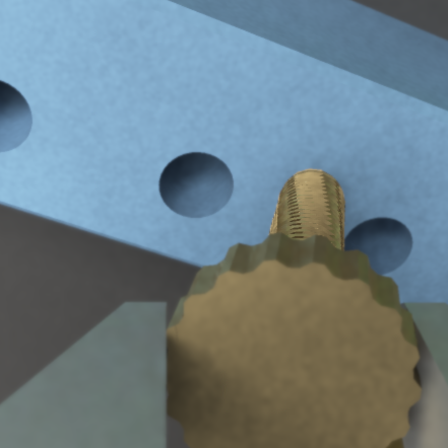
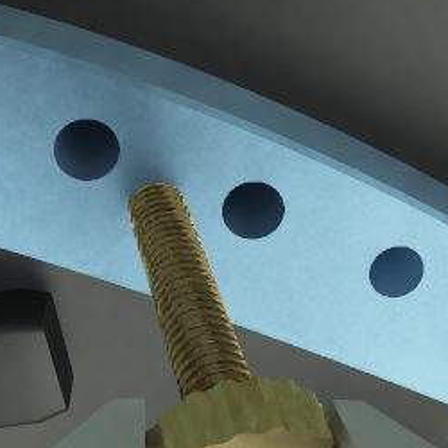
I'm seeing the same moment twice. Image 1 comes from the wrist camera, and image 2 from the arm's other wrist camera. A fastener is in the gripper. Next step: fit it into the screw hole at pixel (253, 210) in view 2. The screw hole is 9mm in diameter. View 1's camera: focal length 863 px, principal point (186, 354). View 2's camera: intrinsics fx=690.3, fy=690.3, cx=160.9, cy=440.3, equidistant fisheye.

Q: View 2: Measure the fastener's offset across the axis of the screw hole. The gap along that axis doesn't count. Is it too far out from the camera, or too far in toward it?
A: Too far in toward the camera, 4.2 mm.

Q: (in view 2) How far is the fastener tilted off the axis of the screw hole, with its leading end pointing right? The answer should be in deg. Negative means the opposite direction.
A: -7

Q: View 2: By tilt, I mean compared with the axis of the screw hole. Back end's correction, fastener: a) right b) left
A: b

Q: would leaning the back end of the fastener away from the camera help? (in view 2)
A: no

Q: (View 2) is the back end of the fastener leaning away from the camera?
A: yes
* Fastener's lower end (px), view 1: (311, 200)
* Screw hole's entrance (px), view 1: (196, 185)
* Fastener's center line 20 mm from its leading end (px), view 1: (303, 258)
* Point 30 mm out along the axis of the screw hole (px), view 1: (203, 347)
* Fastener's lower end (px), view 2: (155, 204)
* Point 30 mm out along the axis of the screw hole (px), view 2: (289, 317)
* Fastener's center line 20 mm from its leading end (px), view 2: (187, 300)
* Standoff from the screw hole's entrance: 1.2 mm
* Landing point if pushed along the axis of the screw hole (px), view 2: (155, 201)
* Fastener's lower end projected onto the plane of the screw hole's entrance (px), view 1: (310, 195)
